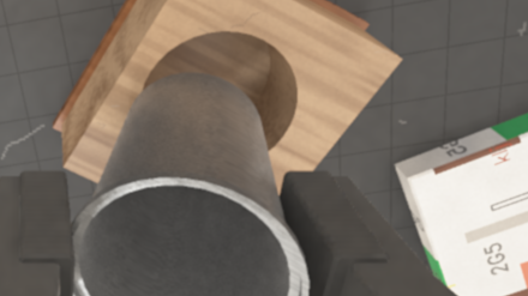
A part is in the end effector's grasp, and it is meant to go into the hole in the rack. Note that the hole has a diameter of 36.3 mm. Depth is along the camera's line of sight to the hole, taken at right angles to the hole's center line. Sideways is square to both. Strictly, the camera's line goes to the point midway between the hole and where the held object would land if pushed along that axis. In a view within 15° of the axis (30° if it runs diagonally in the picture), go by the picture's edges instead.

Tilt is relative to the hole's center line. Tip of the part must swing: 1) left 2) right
1
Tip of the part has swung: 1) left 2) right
2
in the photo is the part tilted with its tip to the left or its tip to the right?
right
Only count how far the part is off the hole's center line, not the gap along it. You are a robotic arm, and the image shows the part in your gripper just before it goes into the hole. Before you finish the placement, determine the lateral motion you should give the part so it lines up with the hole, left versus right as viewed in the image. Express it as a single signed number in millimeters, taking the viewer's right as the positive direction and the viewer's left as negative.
+8 mm
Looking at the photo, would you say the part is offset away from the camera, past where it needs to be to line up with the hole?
Yes
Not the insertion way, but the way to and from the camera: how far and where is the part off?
2 mm too far from the camera
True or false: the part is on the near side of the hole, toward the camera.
False
